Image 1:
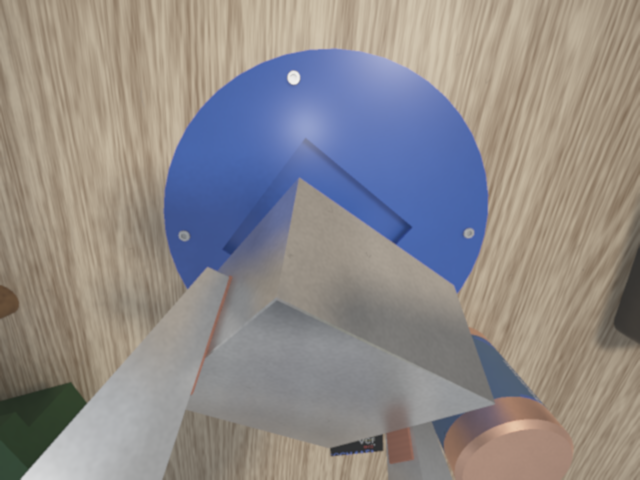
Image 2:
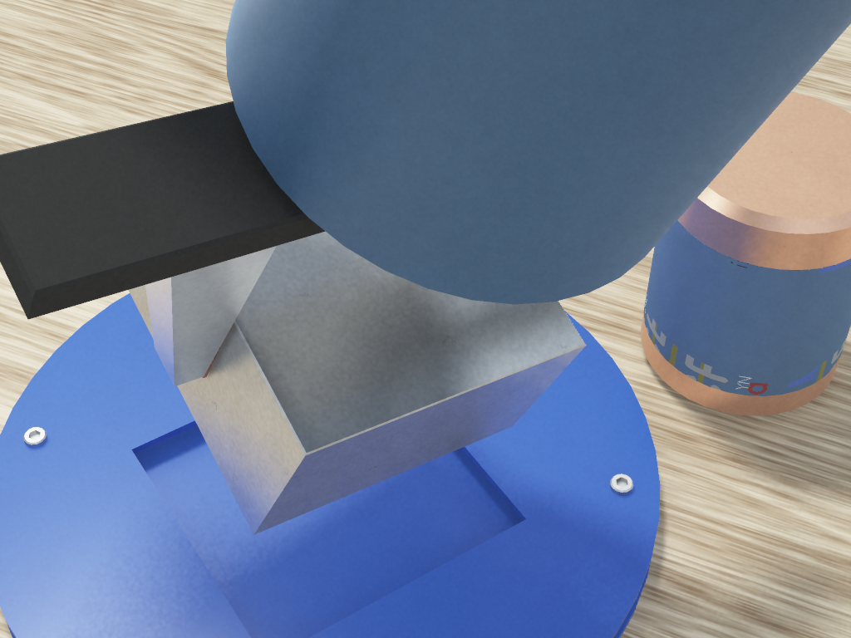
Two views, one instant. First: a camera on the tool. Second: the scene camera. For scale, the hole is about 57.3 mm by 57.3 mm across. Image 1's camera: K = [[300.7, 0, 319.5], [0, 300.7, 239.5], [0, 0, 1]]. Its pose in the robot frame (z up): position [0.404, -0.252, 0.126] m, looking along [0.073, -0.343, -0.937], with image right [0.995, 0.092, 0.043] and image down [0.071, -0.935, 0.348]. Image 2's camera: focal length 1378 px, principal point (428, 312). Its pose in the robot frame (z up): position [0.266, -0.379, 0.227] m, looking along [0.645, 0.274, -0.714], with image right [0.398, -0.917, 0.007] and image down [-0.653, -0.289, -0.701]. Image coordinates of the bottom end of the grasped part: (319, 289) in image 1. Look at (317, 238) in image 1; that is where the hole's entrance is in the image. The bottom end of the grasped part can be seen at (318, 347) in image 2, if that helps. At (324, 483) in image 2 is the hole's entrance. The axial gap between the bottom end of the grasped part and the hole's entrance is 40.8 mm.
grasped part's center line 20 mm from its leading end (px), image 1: (315, 353)
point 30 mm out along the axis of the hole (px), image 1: (320, 269)
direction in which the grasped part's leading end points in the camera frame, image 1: [0.05, -0.68, 0.73]
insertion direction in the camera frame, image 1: [-0.04, -0.35, 0.94]
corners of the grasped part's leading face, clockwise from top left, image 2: (114, 264), (372, 191), (512, 427), (253, 535)
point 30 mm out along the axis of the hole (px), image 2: (317, 383)
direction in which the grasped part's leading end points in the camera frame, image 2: [-0.34, 0.50, 0.80]
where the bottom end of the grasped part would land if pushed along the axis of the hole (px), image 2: (328, 488)
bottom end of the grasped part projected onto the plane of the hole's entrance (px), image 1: (315, 240)

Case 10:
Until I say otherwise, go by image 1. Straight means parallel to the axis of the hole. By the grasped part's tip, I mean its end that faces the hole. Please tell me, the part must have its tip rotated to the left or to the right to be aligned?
To the left.

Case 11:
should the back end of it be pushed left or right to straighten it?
right

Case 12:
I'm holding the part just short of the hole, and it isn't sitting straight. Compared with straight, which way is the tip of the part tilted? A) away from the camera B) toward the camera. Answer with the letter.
B

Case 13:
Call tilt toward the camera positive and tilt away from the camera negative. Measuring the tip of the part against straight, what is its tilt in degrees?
+22°

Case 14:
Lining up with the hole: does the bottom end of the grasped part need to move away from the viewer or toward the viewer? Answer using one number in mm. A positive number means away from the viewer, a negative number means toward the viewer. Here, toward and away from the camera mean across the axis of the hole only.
-1.0

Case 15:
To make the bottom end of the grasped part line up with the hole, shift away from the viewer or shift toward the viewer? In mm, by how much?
1.0 mm toward

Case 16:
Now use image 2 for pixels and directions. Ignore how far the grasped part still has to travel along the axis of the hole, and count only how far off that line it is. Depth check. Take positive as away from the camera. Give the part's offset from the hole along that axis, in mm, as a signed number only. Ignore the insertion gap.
-1.2

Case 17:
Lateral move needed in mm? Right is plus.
-0.7 mm

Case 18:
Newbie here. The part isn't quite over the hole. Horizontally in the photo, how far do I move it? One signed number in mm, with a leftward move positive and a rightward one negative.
+0.7 mm
